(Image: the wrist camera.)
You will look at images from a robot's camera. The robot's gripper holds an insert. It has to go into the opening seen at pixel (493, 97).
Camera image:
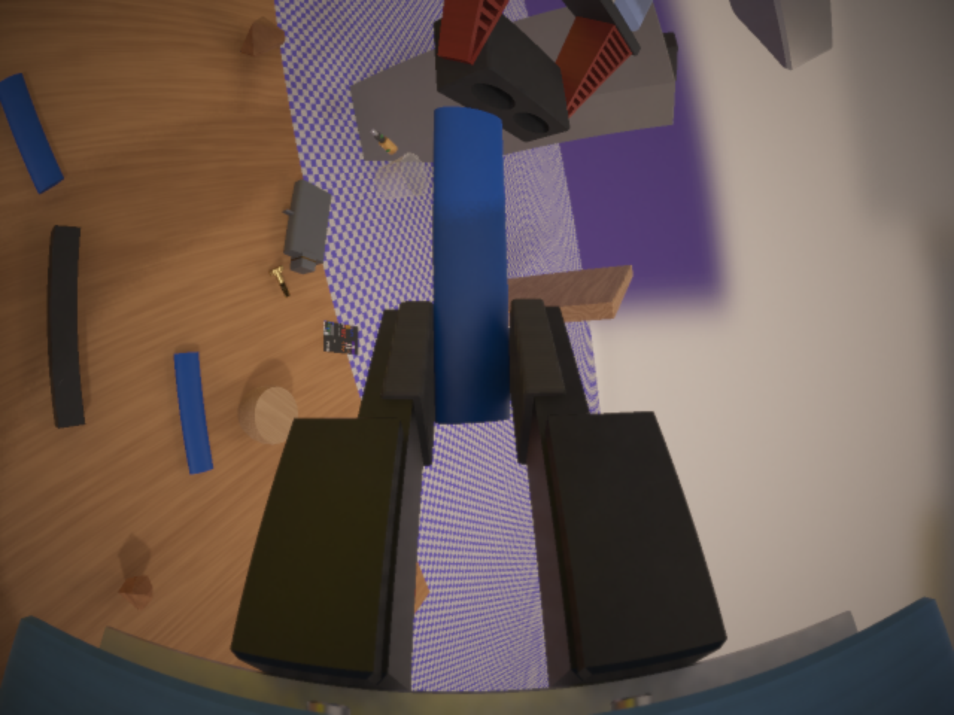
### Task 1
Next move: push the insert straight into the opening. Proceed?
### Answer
Not yet. Tilt the insert's back end 3.0° right and 4.0° away from the camera, pivoting on its tip. Turn it 30.8° clockwise, as seen from its back end. Move the insert 8.5 mm right and 12.1 mm away from the camera. Then guide it straight in.

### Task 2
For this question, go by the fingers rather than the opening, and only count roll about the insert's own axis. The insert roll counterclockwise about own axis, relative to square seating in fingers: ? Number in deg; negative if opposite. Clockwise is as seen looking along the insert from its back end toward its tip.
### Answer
-23.3

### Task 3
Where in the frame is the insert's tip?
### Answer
[468, 116]

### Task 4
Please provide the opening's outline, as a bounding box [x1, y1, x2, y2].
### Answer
[470, 83, 515, 109]

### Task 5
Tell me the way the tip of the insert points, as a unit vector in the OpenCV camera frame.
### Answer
[-0.02, -1.00, 0.01]

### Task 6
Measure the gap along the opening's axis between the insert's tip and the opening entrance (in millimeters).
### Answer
13.2 mm

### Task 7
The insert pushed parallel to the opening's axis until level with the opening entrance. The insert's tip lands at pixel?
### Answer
[465, 81]
